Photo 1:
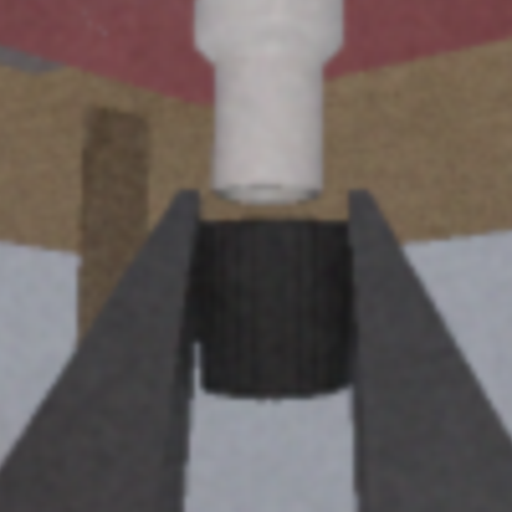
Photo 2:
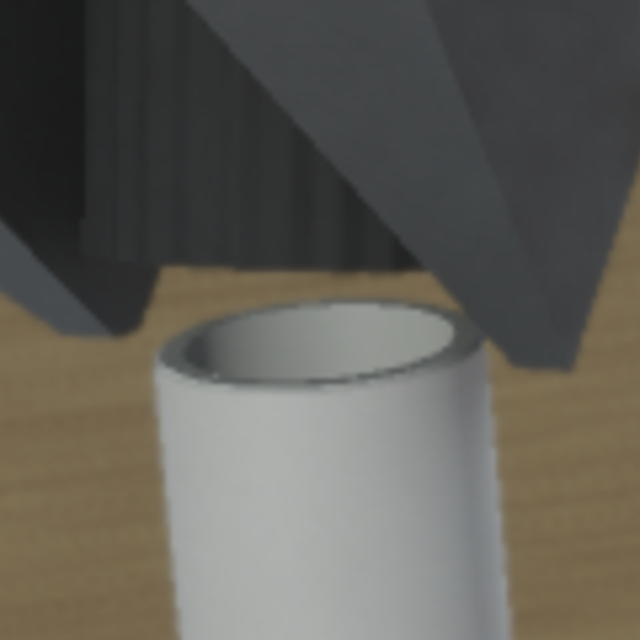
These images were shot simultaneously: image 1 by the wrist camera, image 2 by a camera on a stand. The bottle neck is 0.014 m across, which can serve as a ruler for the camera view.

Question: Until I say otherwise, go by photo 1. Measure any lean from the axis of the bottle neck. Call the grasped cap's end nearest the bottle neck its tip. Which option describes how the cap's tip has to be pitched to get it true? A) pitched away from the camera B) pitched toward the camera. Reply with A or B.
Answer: A
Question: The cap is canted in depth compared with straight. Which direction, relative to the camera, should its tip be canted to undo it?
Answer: Away from the camera
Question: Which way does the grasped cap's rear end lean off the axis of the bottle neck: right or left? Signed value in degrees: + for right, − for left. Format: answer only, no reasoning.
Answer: 1
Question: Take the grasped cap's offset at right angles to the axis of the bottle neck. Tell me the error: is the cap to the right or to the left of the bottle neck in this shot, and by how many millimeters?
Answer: To the right, 0.7 millimeters
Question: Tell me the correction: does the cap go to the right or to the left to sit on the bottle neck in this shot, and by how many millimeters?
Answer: To the left, 0.7 millimeters
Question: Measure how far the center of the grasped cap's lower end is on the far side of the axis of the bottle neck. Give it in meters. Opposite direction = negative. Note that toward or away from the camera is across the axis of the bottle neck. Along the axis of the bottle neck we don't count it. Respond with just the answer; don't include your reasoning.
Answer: 0.0015
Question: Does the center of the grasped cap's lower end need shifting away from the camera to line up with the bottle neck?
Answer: no
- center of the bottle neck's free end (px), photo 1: (267, 195)
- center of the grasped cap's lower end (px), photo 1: (273, 222)
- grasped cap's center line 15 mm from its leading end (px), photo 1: (273, 336)
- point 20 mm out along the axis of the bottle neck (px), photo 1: (266, 350)
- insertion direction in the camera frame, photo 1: [0.00, -0.93, 0.37]
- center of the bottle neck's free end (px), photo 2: (319, 342)
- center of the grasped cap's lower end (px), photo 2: (315, 256)
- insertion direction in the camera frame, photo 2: [0.05, 0.94, 0.34]
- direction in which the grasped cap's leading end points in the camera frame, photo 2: [-0.03, 0.99, 0.15]
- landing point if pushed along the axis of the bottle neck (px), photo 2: (321, 331)
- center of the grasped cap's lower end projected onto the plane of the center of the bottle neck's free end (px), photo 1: (273, 197)
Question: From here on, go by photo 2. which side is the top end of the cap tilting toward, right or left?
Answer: right
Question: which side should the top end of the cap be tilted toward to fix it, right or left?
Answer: left
